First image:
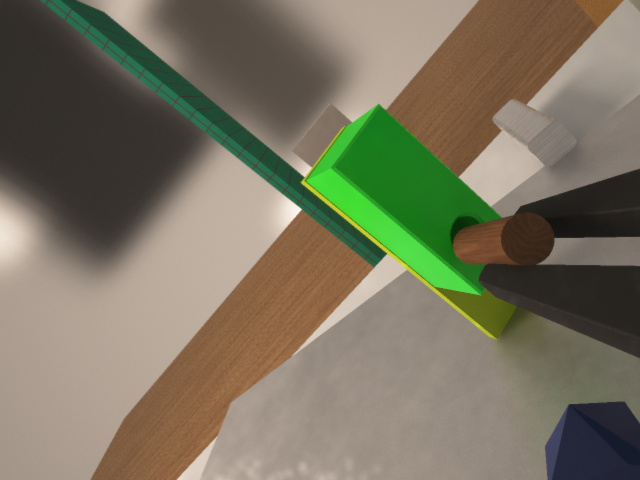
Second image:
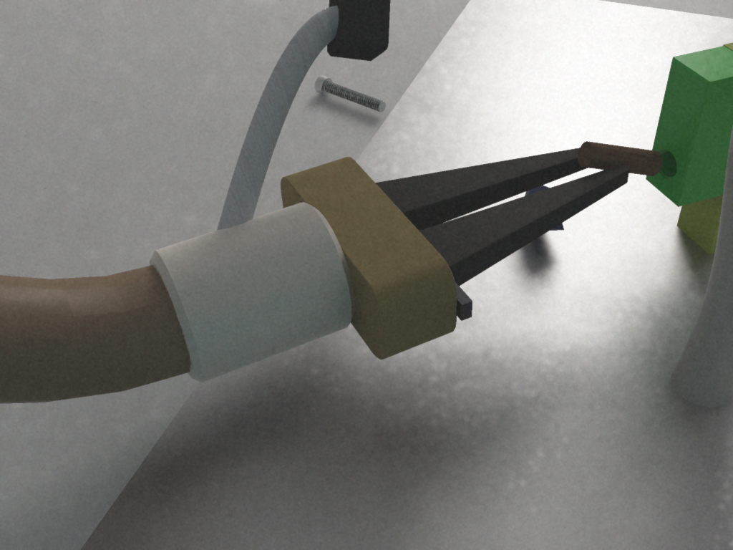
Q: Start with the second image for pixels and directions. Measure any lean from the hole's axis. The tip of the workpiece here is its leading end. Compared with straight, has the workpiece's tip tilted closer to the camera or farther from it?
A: Farther from the camera.
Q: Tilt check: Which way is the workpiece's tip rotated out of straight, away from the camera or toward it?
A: The tip is rotated 4° away from the camera.
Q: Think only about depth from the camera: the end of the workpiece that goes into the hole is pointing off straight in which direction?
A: Away from the camera
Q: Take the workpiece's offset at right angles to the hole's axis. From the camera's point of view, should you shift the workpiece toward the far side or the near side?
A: The near side
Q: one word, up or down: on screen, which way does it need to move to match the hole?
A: down
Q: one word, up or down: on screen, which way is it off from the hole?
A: up
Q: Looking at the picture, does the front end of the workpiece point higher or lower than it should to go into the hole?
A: lower
